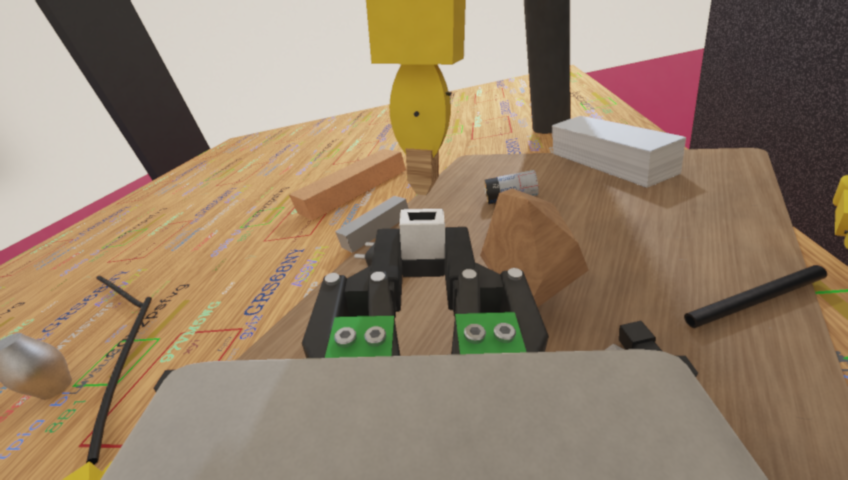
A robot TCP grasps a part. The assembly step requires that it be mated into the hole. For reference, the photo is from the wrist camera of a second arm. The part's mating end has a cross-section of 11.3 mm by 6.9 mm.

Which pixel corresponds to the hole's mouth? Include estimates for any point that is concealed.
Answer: (422, 216)
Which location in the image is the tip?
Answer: (422, 193)
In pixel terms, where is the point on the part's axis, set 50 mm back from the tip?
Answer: (418, 43)
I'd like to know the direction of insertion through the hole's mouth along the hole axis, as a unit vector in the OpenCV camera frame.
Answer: [0.02, 0.85, 0.52]
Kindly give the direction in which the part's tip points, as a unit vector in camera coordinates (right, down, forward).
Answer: [0.02, 0.85, 0.52]
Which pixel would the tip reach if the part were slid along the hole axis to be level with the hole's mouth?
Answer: (422, 212)
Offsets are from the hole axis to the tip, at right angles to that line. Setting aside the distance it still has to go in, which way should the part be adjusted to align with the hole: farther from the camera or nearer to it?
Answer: Nearer
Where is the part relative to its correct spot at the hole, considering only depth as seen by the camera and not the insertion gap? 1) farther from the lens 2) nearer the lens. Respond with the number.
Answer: 1
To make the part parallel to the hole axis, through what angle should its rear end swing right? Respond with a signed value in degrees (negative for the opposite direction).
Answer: 0.0
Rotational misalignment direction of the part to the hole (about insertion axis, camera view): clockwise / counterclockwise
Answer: clockwise
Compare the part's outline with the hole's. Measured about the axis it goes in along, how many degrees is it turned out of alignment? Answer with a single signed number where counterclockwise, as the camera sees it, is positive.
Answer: -17.8 degrees
